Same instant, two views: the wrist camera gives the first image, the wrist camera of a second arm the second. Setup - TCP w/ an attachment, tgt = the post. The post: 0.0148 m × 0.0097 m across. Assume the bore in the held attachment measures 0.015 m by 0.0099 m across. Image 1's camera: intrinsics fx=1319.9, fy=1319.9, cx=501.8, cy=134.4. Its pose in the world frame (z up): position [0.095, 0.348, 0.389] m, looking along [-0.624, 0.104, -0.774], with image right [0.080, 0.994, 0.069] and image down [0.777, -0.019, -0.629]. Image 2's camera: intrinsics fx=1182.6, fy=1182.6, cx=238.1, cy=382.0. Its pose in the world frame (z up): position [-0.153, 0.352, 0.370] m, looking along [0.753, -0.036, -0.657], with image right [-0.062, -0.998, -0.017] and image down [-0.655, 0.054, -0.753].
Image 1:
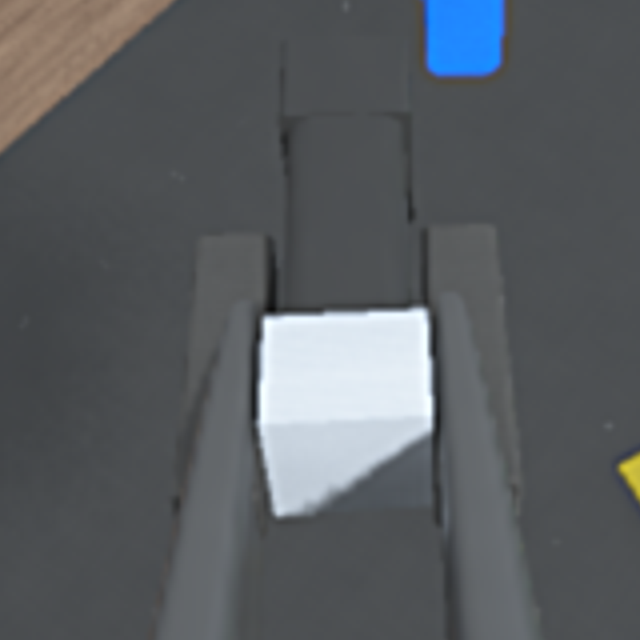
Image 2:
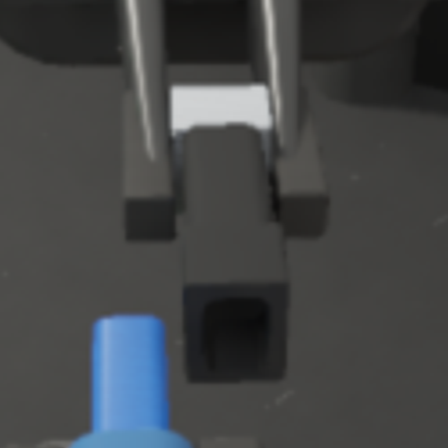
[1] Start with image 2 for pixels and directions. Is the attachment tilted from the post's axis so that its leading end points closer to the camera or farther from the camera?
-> closer

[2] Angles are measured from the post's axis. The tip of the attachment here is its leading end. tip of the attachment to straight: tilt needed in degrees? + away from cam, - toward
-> +2°

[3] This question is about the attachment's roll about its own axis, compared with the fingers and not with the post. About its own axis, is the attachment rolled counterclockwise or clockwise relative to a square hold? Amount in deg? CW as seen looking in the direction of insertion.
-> 0°

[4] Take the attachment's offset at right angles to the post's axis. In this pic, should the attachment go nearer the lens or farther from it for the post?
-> Nearer

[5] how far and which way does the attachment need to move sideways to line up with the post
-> 15.3 mm left

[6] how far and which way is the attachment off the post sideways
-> 15.3 mm right
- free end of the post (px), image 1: [464, 32]
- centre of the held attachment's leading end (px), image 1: [348, 94]
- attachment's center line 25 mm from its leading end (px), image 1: [349, 246]
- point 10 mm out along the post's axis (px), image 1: [470, 83]
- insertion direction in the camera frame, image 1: [-0.09, -0.70, 0.71]
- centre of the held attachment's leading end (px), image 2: [236, 335]
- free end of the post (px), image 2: [131, 354]
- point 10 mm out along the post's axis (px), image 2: [130, 305]
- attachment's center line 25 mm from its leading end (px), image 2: [227, 230]
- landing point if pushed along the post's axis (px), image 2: [239, 369]
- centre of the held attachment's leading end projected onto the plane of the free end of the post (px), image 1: [347, 59]

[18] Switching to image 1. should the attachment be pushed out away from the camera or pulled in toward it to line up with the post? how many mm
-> pulled in toward the camera, 3.5 mm

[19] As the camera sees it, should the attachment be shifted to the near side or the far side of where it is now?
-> the near side
